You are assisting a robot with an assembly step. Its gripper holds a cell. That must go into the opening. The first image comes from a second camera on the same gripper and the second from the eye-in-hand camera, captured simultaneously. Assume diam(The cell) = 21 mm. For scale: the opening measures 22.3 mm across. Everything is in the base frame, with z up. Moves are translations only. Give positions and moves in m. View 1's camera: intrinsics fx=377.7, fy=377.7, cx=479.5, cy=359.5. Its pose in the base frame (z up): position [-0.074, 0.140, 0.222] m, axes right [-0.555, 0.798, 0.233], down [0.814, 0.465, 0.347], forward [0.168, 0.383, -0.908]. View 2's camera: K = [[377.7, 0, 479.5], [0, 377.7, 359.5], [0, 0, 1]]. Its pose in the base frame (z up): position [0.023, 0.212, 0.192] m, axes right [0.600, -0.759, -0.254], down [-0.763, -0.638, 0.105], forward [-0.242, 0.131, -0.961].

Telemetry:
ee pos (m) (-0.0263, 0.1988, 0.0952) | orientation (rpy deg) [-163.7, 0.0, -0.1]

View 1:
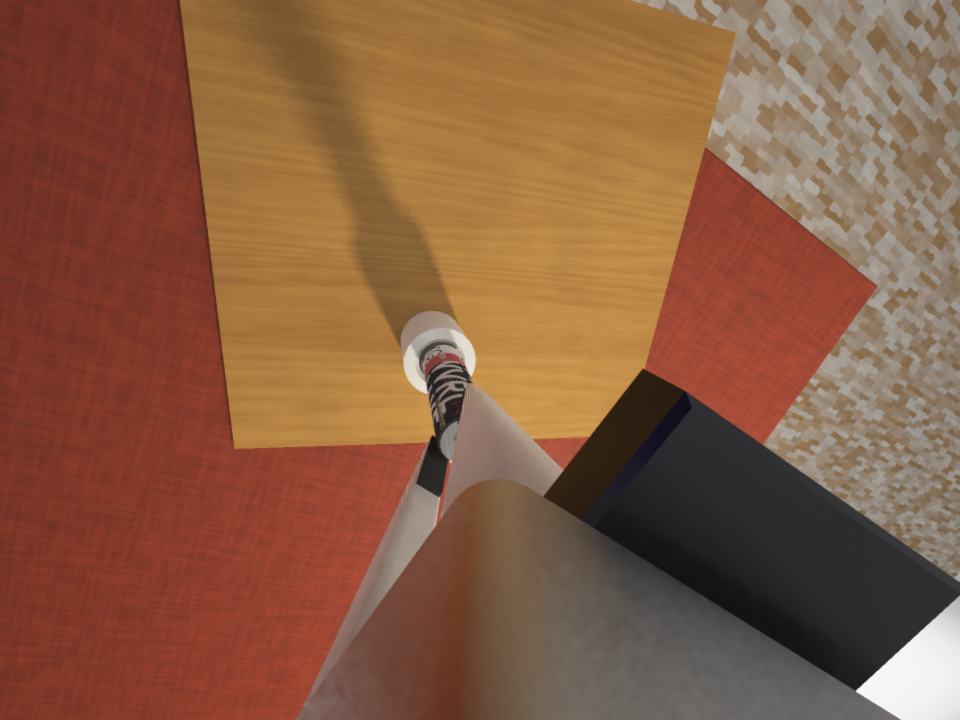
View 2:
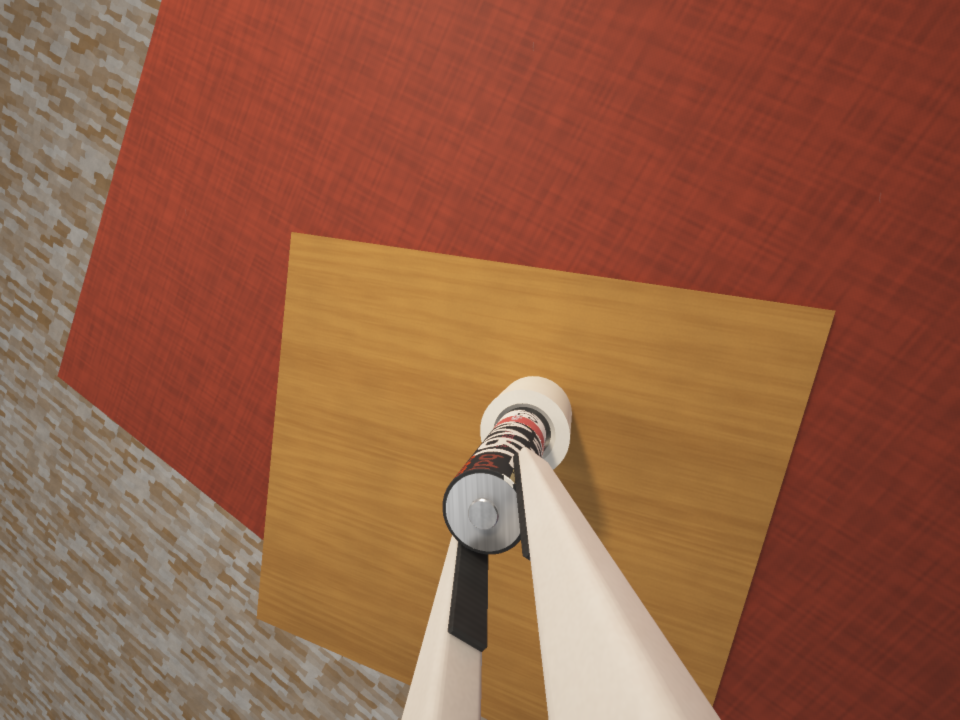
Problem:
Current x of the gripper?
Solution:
-0.0263 m
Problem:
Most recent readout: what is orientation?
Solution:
[-163.7, 0.0, -0.1]
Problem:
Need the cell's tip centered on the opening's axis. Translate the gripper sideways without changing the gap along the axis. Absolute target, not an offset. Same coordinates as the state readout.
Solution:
(-0.0257, 0.1980, 0.0952)
